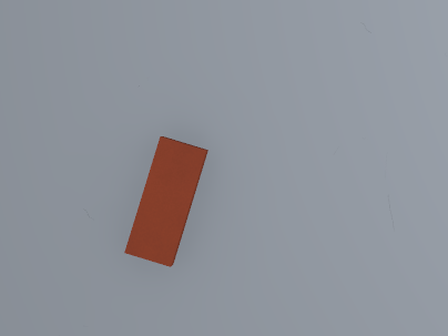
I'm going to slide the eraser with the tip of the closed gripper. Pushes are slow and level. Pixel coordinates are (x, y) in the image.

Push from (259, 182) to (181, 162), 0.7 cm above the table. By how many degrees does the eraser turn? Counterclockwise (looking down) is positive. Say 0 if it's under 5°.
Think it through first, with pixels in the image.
In the image, it goes mostly left.
The center of mass is at (166, 200).
The push's line passes above the center of mass.
Pushing left, above the center of mass, turns it counterclockwise.
Answer: 40
